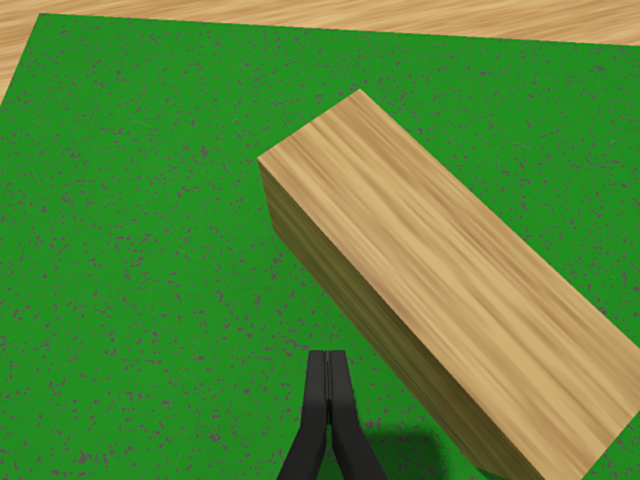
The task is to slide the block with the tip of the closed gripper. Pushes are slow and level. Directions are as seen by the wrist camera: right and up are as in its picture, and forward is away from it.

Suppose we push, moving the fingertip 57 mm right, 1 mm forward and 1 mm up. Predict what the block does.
It slides, and turns counterclockwise by about 20° (seen from above).

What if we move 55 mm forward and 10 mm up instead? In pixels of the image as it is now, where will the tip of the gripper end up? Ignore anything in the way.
(324, 302)

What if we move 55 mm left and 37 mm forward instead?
(181, 335)

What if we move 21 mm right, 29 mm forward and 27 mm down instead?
(382, 412)

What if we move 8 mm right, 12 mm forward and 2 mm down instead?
(352, 358)
